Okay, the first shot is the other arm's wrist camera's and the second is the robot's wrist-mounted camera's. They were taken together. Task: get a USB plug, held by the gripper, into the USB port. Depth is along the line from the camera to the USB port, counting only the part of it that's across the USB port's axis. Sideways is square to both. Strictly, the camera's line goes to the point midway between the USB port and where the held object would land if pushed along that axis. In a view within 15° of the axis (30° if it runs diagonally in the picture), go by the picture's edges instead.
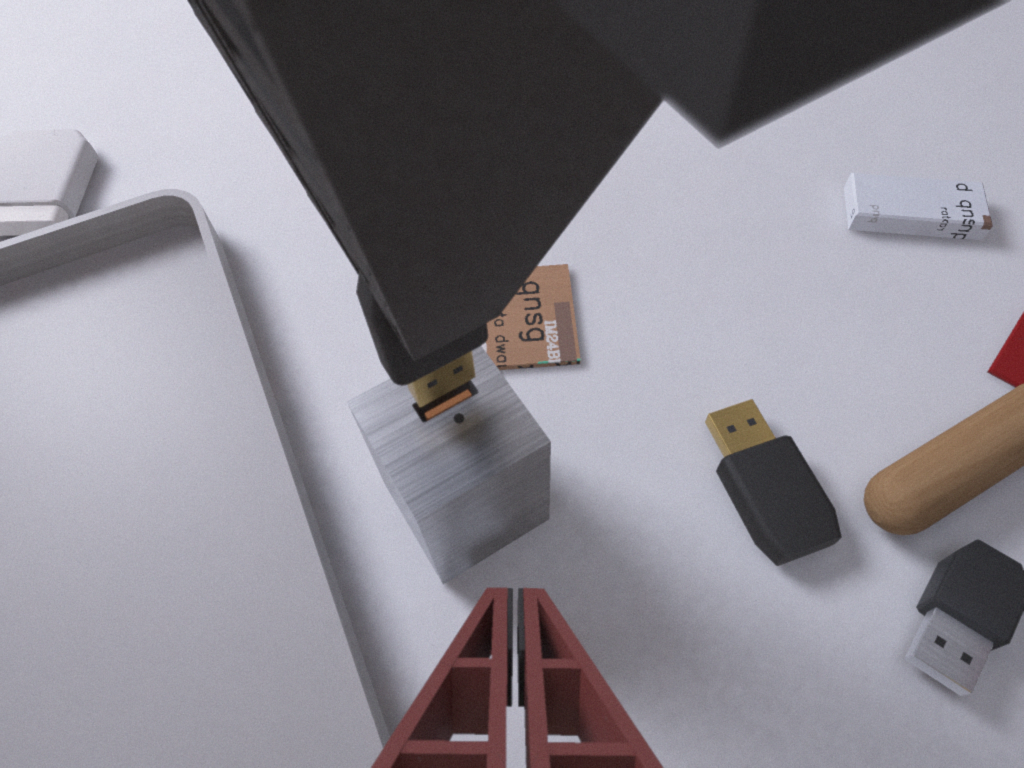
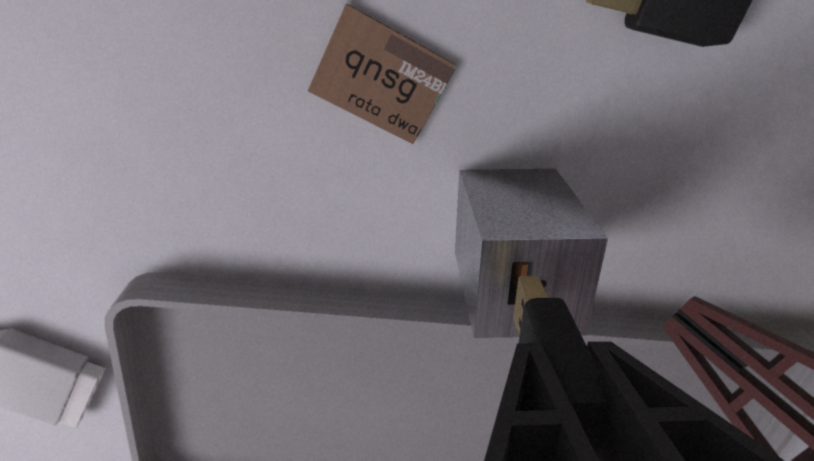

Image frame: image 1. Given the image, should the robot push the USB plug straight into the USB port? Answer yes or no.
Yes. It's lined up and straight, so guide it straight in.
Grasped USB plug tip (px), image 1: (442, 383)
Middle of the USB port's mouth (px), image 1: (445, 398)
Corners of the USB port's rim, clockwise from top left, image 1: (411, 404), (466, 374), (479, 392), (423, 423)
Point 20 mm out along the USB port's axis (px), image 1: (432, 340)
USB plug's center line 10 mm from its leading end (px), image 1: (436, 354)
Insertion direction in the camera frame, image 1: [0.04, 0.50, 0.86]
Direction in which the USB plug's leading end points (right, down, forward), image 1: [0.03, 0.50, 0.86]
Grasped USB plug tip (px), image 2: (525, 297)
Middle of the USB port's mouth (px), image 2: (519, 283)
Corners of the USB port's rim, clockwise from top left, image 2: (512, 261), (533, 261), (527, 304), (507, 305)
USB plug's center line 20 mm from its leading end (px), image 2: (550, 359)
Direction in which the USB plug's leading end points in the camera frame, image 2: [-0.03, -0.50, 0.87]
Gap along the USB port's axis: 5.5 mm
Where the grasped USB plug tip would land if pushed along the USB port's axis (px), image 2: (520, 283)
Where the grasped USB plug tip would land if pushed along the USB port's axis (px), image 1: (445, 398)
